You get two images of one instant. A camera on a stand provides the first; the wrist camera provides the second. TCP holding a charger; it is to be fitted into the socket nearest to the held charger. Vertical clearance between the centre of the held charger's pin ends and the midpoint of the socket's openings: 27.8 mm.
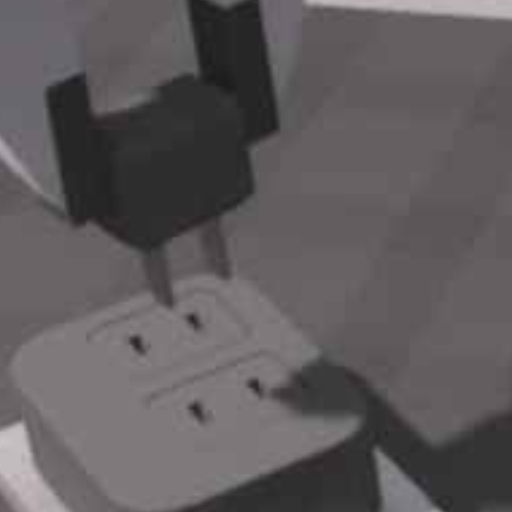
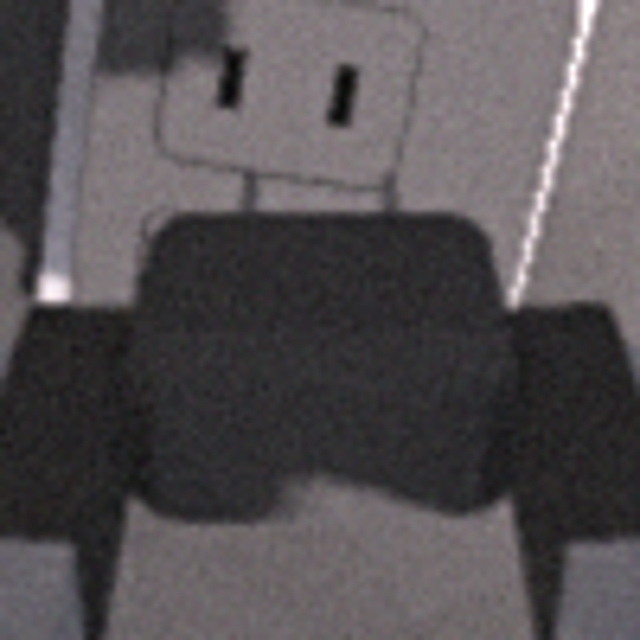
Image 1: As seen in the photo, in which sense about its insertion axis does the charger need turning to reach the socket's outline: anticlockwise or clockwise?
clockwise

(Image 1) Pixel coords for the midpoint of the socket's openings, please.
[230, 400]

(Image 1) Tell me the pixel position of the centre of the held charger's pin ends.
[191, 289]

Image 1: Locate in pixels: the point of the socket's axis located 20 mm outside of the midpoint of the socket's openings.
[214, 316]

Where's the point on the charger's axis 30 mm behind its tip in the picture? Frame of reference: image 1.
[164, 153]

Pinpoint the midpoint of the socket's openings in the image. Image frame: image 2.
[287, 87]

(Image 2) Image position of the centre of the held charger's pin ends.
[320, 201]

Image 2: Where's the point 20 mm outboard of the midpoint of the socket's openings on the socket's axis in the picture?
[283, 164]

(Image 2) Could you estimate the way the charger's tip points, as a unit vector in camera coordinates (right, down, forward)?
[0.00, -0.32, 0.95]

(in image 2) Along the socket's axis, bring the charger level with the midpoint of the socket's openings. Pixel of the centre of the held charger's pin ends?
[320, 89]

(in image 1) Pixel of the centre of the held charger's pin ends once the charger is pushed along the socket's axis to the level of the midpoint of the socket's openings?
[214, 408]
